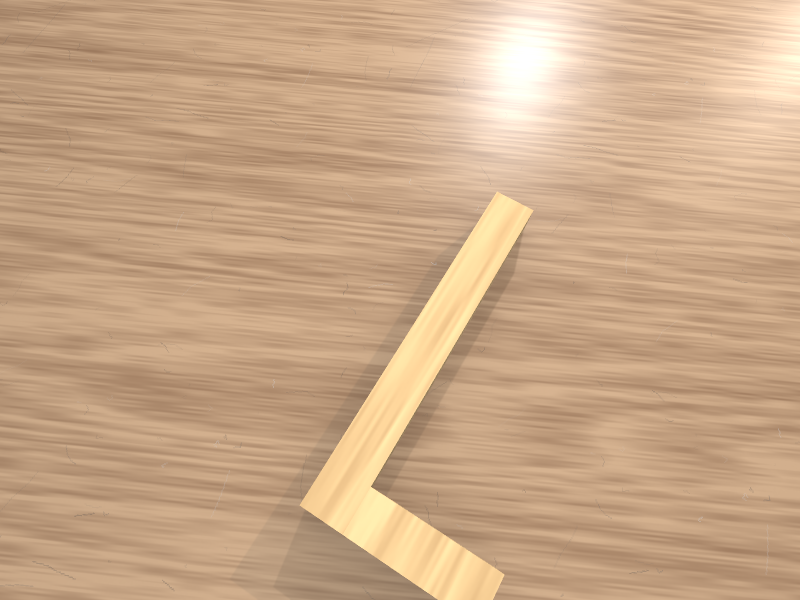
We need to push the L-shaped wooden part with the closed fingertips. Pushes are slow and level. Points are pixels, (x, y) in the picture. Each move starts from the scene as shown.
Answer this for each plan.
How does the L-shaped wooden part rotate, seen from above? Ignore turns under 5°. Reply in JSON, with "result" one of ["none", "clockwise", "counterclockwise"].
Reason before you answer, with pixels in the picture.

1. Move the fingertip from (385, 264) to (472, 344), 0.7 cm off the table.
Center of mass: (426, 395)
Looking along the push, its line passes 2.5 cm left of the center of mass.
Pushing on the left turns it clockwise.
Answer: {"result": "clockwise"}

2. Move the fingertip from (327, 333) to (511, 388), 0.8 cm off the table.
Center of mass: (426, 395)
Looking along the push, its line passes 1.1 cm left of the center of mass.
Pushing on the left turns it clockwise.
Answer: {"result": "clockwise"}
